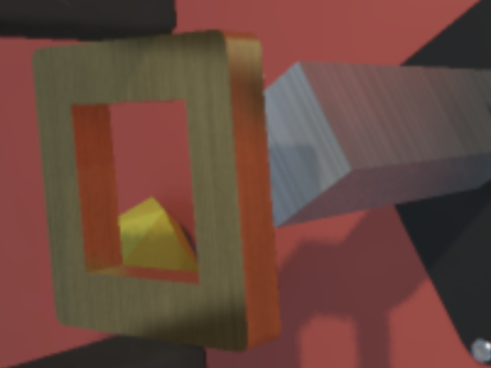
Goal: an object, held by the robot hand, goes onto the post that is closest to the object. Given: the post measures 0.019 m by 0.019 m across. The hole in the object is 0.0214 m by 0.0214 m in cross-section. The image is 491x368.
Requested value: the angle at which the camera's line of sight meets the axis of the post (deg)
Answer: 48°
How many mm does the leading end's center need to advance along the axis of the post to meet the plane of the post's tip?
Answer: 22.1 mm
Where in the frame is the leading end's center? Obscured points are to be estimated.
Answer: (169, 186)
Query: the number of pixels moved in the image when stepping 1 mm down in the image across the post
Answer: 6.5
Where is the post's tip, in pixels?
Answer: (286, 146)
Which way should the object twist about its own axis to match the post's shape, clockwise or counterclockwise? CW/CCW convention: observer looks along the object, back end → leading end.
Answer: Counterclockwise
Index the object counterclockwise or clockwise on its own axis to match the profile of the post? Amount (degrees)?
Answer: Counterclockwise, 29°
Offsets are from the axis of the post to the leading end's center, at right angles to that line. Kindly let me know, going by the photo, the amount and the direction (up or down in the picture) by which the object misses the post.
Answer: Down, 4.0 mm
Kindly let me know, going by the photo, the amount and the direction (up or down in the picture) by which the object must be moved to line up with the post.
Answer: Up, 4.0 mm
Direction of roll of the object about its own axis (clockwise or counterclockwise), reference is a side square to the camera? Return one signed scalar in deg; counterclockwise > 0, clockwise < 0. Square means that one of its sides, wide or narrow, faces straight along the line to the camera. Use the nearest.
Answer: -5
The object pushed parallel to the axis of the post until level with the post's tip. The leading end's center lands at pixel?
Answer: (306, 170)
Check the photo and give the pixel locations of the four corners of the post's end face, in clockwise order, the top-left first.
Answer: (226, 124), (298, 60), (351, 170), (275, 228)
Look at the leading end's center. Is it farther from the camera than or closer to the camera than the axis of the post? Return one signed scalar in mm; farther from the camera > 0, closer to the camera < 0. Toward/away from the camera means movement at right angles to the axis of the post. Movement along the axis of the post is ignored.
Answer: -3.5
